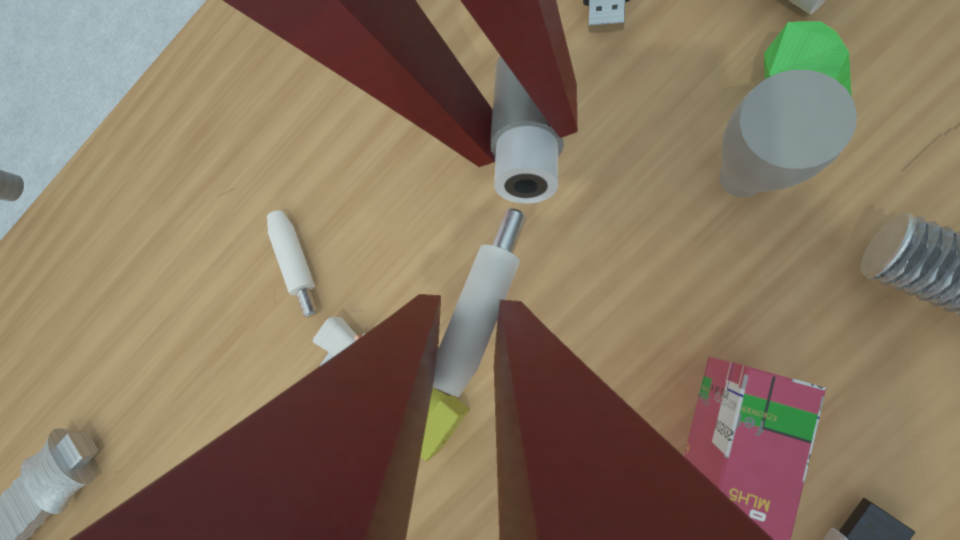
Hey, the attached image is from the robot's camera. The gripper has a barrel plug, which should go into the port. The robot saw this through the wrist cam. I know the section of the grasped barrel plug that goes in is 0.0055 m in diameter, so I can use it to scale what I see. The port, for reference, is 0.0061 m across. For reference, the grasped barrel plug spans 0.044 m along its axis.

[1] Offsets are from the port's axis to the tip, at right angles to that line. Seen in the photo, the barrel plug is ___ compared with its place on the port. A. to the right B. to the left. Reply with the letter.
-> B
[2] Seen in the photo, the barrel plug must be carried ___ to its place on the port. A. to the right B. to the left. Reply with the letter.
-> A
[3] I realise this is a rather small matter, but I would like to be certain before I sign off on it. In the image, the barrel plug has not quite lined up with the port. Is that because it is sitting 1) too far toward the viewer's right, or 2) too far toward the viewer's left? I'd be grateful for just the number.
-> 2
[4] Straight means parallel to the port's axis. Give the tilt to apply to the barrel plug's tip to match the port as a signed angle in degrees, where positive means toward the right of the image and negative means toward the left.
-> -19°
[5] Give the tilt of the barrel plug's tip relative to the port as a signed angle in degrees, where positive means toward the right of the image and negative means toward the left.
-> +19°
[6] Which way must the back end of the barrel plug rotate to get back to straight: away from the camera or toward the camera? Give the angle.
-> Toward the camera, 8°
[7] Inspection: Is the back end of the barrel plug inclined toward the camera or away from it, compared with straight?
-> The back end is inclined 8° away from the camera.
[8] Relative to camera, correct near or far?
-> Far
